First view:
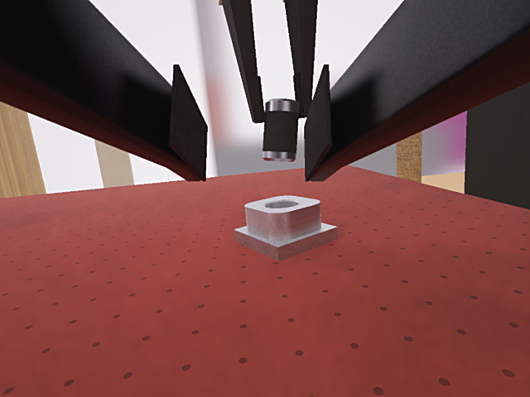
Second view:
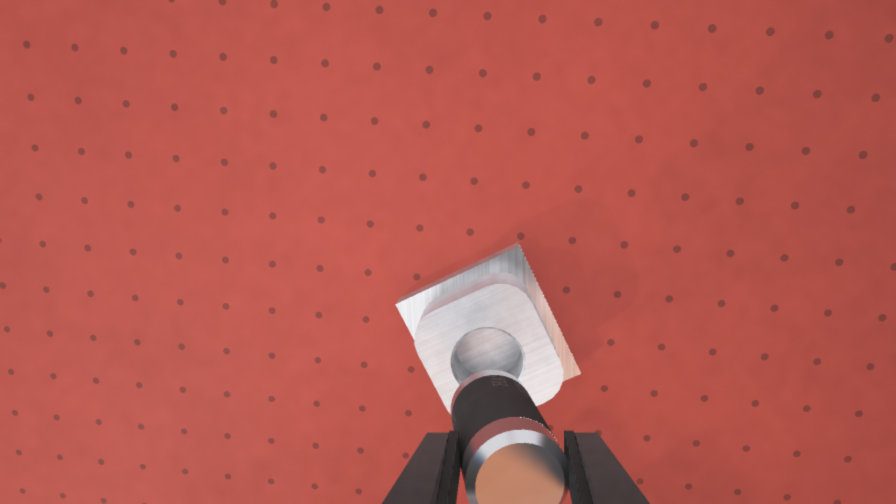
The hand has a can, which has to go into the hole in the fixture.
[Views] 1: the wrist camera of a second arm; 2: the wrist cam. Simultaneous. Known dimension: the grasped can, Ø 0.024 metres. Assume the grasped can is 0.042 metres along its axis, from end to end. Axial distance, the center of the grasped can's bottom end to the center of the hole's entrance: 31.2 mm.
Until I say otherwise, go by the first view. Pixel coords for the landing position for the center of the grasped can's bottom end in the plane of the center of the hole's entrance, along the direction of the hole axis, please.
(282, 203)

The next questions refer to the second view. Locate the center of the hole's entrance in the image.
(488, 362)

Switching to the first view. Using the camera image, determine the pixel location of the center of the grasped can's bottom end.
(278, 161)

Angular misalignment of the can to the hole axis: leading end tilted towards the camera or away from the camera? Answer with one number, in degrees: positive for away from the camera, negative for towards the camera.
-5.0

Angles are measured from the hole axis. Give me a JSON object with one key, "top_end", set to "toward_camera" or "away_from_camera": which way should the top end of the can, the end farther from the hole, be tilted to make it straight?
{"top_end": "toward_camera"}

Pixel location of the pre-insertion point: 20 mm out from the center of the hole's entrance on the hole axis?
(279, 176)

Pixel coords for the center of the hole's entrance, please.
(281, 203)

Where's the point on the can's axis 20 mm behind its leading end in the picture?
(280, 132)

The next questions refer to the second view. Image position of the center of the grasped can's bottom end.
(489, 405)

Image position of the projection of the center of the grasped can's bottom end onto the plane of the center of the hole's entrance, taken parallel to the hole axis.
(489, 364)

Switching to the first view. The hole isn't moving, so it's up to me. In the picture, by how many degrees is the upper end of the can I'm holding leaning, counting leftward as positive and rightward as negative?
-8.2°

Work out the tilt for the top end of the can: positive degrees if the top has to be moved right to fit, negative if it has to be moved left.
-8.2°

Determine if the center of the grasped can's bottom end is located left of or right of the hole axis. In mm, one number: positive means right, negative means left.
0

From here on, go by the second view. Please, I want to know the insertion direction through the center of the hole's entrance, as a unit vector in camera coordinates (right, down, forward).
[0.08, -0.18, 0.98]

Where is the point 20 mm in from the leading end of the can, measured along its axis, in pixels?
(501, 437)
